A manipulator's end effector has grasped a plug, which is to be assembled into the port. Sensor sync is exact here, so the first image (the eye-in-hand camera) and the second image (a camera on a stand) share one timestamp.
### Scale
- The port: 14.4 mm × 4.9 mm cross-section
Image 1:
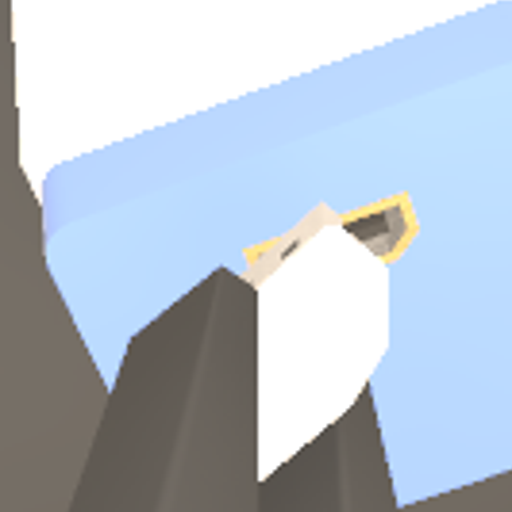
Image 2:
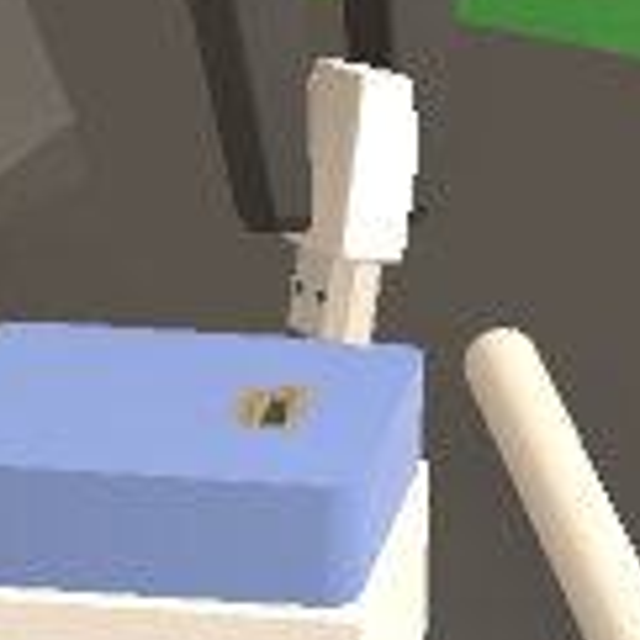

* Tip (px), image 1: (287, 262)
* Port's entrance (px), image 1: (335, 249)
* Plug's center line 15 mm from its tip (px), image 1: (279, 348)
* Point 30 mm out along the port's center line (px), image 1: (395, 434)
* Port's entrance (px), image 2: (271, 405)
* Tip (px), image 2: (324, 335)
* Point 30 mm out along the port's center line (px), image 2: (278, 120)
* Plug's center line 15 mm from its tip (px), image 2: (344, 192)
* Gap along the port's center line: 6.5 mm
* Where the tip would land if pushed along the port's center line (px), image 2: (322, 396)
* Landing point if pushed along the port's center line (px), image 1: (277, 227)
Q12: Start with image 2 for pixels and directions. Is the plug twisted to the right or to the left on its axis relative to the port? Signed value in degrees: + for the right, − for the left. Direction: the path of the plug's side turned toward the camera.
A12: 29
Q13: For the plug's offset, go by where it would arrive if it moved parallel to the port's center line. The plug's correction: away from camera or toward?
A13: Toward the camera.
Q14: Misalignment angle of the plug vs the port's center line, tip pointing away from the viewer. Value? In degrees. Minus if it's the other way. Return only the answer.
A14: -9
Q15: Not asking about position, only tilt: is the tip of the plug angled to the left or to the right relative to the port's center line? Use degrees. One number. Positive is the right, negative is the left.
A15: -7
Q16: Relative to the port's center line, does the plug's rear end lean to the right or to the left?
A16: Right
